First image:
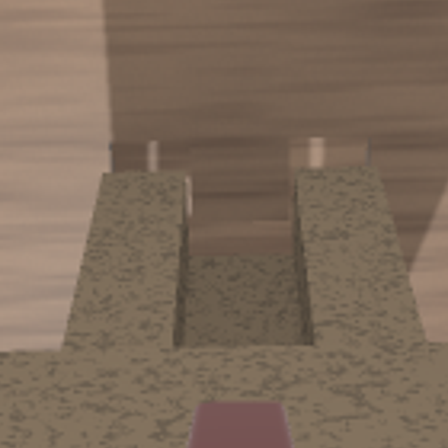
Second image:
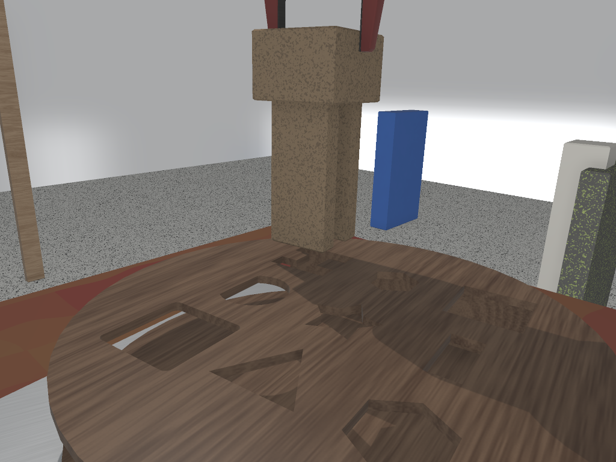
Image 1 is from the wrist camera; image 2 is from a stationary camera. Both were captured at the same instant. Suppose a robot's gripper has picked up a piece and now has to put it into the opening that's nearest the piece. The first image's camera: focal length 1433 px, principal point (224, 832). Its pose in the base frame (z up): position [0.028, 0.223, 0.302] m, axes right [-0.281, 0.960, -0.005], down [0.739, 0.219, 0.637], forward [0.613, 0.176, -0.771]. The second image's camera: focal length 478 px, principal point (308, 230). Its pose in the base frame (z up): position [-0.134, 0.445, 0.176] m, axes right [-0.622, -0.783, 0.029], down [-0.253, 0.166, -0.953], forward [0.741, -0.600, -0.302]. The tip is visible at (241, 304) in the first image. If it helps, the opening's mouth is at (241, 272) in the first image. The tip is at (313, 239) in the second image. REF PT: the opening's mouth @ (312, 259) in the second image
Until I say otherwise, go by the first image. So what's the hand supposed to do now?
It's lined up and straight, so guide it straight in.
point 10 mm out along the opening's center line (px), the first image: (241, 293)
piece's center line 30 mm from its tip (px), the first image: (243, 379)
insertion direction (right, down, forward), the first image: [0.00, -0.64, 0.77]
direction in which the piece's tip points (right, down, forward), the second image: [-0.02, 0.95, 0.30]
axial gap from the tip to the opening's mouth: 14.9 mm
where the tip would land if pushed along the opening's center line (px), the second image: (312, 259)
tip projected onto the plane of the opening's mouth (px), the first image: (241, 273)
